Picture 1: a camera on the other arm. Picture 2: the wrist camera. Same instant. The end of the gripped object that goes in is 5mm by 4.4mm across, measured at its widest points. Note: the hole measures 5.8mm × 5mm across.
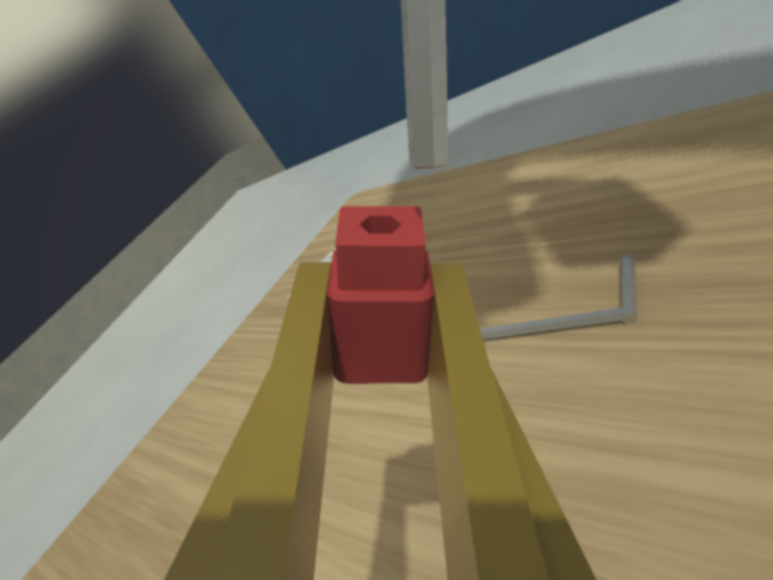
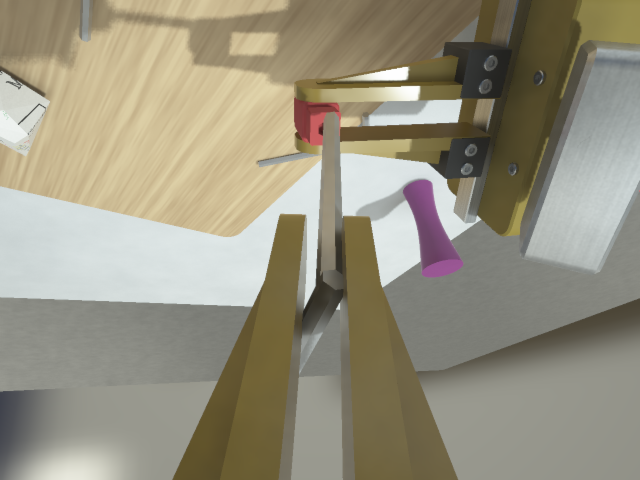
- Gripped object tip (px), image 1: (428, 166)
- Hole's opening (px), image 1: (380, 224)
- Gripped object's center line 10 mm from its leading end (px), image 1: (425, 79)
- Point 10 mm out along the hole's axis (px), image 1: (380, 152)
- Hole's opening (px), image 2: (325, 129)
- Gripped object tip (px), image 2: (331, 118)
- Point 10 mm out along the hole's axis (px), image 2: (332, 138)
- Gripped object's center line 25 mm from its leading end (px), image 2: (331, 150)
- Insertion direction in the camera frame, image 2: [-0.22, -0.52, 0.82]
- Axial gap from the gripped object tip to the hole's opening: 8 mm
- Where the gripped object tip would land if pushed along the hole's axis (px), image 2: (325, 111)
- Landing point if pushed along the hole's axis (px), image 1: (425, 223)
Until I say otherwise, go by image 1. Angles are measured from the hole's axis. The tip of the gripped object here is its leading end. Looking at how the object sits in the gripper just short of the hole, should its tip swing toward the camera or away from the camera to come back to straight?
Its tip should swing 14° away from the camera.
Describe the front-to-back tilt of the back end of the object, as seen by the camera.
Leaning away from the camera
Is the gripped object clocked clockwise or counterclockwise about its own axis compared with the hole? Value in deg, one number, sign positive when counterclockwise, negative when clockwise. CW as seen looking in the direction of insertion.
-19
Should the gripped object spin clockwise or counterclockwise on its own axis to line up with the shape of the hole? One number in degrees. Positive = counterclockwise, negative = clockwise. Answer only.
19
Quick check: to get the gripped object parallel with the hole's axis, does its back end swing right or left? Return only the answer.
Right
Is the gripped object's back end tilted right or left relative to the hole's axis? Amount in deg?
5 deg left
